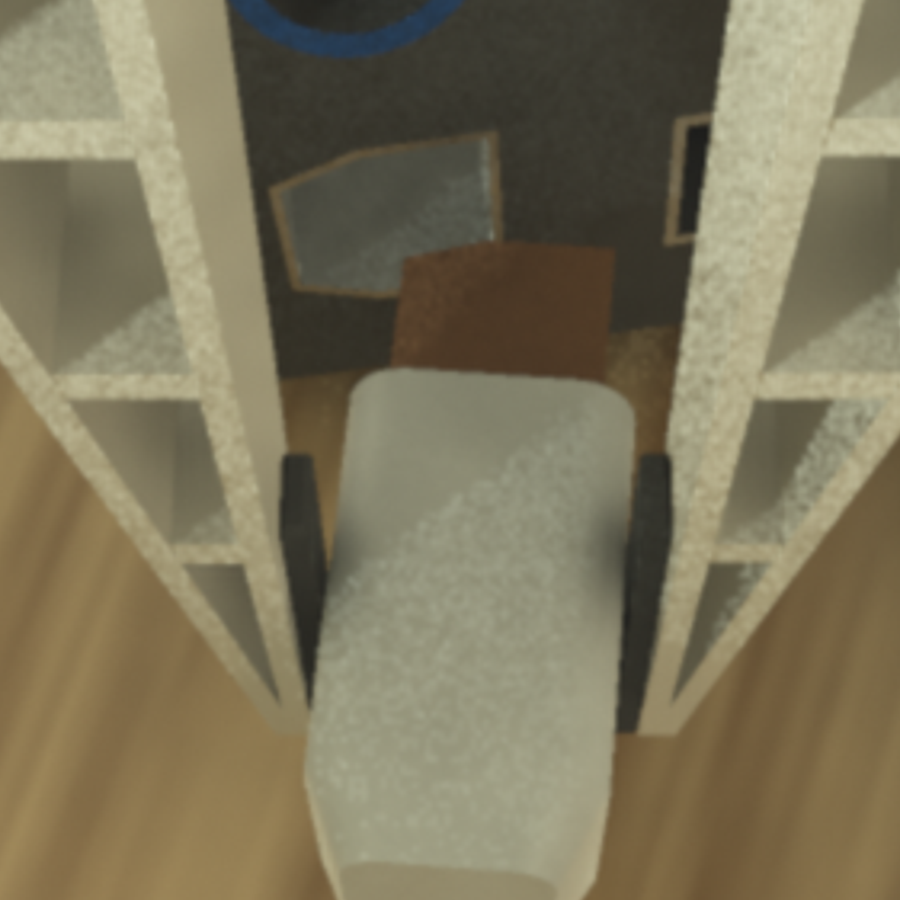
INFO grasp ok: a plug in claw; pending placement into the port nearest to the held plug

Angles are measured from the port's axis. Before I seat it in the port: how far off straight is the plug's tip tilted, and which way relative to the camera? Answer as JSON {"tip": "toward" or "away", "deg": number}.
{"tip": "away", "deg": 6}

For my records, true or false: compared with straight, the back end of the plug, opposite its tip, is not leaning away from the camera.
True

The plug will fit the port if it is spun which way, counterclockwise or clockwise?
counterclockwise

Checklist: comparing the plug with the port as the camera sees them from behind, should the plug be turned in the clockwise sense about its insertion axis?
No

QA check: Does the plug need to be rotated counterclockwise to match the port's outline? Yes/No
Yes

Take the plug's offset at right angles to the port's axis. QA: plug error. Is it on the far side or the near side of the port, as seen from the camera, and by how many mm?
Near side, 2.7 mm

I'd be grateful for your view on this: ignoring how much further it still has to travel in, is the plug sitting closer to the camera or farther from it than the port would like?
closer

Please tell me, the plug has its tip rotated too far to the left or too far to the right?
Too far to the right.

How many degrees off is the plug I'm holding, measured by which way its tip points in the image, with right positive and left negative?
11°

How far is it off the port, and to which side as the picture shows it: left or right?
7.7 mm to the right

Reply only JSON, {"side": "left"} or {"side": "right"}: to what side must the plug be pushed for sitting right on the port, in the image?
{"side": "left"}

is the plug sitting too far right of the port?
yes
